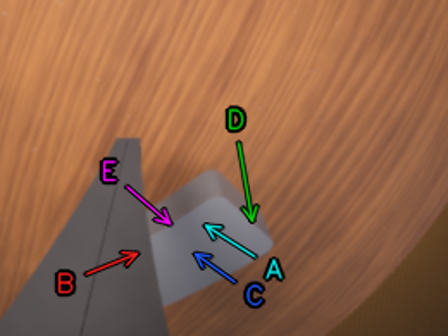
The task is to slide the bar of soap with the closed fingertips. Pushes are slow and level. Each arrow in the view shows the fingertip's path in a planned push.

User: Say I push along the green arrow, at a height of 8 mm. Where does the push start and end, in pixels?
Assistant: From (238, 142) to (252, 220)

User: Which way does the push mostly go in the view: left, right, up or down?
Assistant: down

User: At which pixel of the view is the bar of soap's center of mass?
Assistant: (185, 245)

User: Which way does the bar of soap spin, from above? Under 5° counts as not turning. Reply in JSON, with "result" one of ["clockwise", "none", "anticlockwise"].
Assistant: {"result": "clockwise"}
